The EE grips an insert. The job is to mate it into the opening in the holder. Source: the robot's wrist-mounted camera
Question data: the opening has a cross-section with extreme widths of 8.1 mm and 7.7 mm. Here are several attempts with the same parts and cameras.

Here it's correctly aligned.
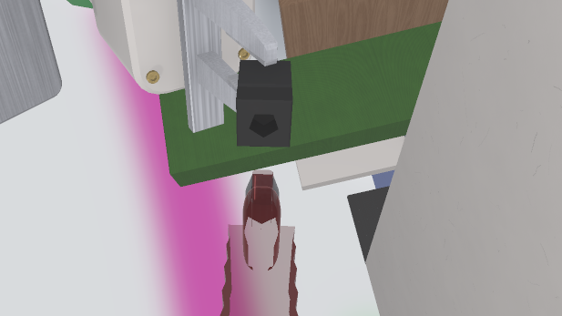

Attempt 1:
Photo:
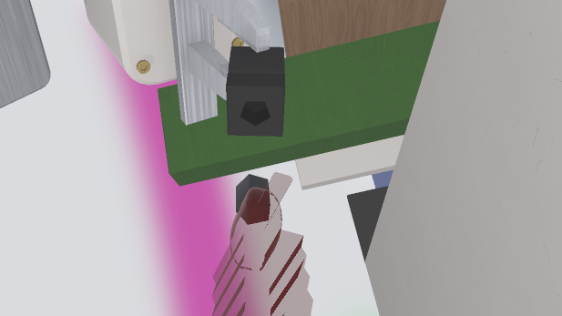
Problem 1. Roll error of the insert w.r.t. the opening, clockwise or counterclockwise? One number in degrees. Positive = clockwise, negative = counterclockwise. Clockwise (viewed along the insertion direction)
+21
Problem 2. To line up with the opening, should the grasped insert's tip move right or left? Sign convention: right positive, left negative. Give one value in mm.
0
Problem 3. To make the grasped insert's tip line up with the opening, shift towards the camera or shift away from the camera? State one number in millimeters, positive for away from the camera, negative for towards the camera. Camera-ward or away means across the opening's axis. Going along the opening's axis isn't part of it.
-6
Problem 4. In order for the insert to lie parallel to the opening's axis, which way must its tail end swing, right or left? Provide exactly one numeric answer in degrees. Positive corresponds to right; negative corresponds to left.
-3
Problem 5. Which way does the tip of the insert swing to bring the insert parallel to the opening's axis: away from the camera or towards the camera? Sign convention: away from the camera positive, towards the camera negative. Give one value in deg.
-1
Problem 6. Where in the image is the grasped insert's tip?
(253, 186)

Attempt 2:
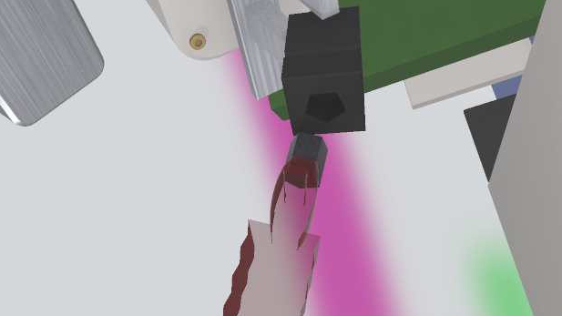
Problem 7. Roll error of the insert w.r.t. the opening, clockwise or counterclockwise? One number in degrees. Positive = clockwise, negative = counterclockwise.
+11
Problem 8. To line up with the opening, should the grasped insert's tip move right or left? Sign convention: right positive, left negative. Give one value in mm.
+3
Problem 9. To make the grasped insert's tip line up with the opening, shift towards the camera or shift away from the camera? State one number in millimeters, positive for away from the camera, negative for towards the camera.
-7
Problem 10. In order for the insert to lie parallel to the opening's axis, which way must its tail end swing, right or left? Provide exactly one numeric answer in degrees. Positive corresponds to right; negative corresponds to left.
+10
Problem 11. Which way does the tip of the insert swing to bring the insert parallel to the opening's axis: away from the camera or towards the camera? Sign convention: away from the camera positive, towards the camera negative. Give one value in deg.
+17
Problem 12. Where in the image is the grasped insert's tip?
(310, 141)

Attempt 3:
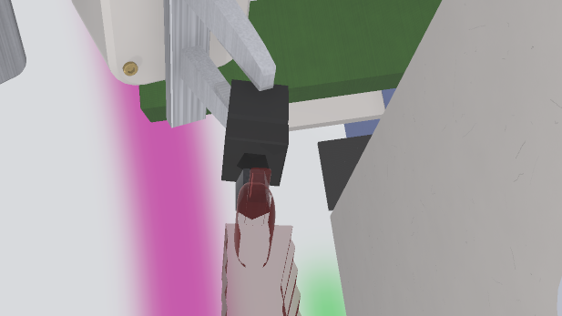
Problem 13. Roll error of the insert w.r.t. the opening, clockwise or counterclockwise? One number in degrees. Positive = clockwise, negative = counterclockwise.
-1
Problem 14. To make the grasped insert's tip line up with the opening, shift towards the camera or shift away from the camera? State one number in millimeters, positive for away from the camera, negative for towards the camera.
+1
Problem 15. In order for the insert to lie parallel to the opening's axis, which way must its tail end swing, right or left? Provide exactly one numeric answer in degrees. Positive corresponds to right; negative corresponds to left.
-4
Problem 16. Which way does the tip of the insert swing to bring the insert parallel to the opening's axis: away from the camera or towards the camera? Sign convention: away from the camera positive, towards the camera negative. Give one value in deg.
-5
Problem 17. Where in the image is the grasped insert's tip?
(252, 179)

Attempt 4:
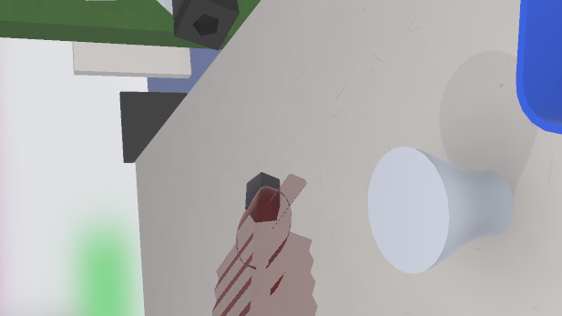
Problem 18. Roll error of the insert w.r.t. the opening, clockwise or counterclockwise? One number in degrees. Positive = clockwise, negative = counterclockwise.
-1
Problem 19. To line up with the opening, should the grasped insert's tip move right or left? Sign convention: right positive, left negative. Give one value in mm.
-9
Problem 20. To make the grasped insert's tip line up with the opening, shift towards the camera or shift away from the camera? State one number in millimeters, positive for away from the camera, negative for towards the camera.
-1
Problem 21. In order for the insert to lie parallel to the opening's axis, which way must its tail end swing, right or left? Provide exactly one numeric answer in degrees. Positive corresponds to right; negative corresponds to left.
+8
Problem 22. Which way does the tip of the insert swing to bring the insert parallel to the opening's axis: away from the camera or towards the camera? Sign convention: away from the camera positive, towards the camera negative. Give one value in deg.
-13
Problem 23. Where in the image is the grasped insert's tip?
(264, 184)

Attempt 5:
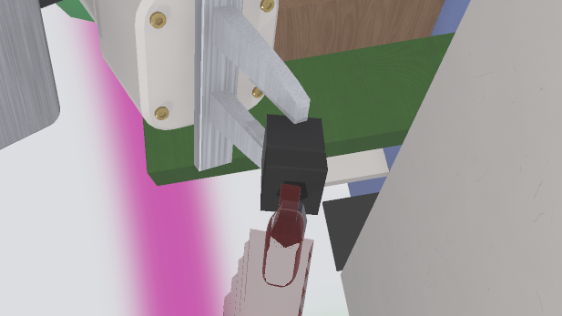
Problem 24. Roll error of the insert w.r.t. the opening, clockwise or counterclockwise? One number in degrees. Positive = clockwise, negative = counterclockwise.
-2
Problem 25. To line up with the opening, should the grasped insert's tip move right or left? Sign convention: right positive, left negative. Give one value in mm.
0
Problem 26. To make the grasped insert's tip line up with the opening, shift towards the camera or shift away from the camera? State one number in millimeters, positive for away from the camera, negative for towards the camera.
-2
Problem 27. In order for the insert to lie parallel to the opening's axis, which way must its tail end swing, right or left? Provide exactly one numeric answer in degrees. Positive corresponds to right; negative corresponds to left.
+9
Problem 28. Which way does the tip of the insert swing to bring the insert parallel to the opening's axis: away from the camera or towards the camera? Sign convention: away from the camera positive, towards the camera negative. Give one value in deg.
-13
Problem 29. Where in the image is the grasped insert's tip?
(292, 212)

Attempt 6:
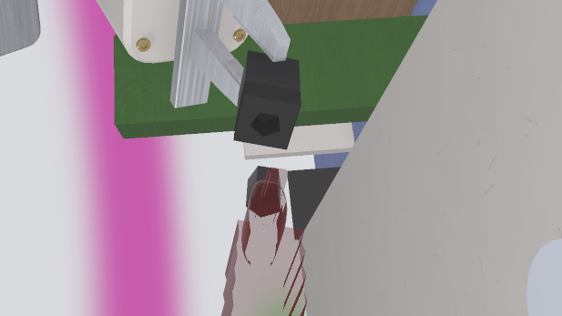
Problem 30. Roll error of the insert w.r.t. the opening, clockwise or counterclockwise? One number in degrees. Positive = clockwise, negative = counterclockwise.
-1
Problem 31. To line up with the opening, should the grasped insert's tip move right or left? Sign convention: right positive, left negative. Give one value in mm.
0
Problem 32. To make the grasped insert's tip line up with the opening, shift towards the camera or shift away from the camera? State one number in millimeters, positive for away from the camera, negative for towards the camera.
+1
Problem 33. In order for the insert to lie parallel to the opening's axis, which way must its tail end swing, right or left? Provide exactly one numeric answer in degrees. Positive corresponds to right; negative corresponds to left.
0
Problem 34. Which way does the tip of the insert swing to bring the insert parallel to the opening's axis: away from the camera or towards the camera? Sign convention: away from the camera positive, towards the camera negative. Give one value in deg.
0
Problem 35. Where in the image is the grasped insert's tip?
(265, 176)

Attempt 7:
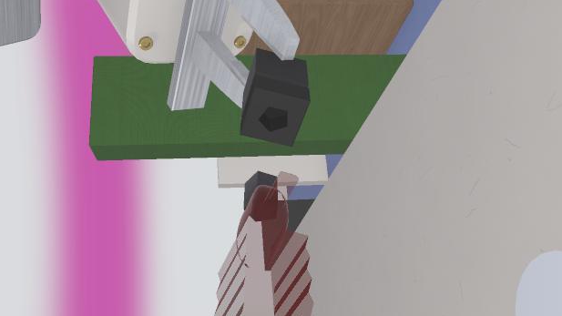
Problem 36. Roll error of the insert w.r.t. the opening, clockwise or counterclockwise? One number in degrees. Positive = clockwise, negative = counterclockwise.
+5
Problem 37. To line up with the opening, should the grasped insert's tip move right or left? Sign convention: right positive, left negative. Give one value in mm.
+3
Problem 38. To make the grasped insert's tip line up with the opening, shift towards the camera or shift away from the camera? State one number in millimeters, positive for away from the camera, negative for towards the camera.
-3
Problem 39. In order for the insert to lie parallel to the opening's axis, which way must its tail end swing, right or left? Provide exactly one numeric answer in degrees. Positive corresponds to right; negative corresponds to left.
0
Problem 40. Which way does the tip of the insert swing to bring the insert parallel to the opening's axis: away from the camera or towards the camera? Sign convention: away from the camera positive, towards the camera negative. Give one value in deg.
+1
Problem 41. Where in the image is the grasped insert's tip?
(262, 182)
